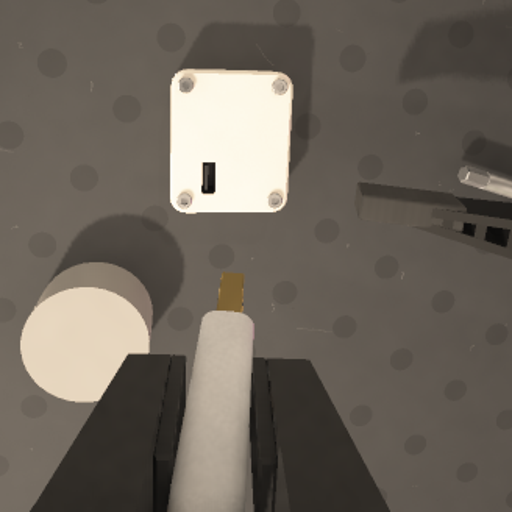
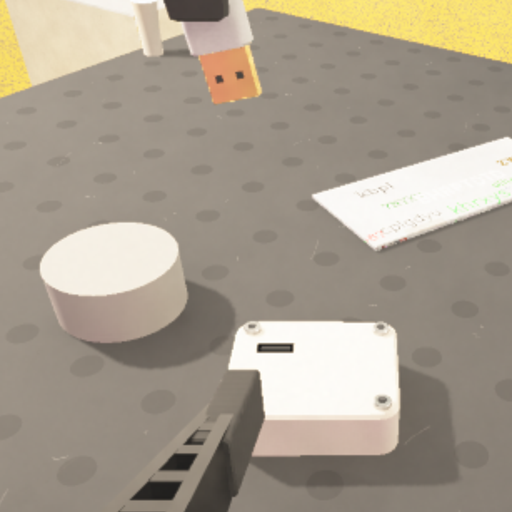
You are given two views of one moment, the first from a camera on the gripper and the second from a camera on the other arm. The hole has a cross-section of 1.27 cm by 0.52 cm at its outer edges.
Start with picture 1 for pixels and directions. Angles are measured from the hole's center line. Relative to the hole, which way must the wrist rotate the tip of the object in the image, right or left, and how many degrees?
Left, 13 degrees
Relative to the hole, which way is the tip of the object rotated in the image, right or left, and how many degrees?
Right, 13 degrees
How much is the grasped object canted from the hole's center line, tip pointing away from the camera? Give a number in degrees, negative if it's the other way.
-10
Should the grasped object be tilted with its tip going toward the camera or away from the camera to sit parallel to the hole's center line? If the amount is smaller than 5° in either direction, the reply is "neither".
away
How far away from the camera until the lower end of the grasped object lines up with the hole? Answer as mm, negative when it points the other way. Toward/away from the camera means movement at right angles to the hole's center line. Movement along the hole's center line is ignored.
-2.4
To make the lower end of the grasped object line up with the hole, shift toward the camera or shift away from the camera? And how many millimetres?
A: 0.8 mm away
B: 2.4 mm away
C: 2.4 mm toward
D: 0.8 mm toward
C
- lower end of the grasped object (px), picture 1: (232, 295)
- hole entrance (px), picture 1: (208, 178)
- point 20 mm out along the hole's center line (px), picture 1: (212, 193)
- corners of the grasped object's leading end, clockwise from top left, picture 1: (222, 270), (244, 272), (241, 319), (220, 317)
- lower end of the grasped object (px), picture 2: (238, 98)
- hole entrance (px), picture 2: (275, 347)
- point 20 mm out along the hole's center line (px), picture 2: (270, 300)
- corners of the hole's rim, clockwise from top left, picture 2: (257, 342), (295, 342), (293, 353), (255, 353)
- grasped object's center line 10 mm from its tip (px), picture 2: (225, 57)
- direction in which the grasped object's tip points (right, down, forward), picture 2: [0.18, 0.85, 0.50]
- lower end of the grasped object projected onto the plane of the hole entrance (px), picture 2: (267, 347)
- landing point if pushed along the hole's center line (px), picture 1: (207, 184)
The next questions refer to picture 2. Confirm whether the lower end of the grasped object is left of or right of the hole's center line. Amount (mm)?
2.5 mm left
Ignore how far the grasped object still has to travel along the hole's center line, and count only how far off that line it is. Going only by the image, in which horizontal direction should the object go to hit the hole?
Rightward
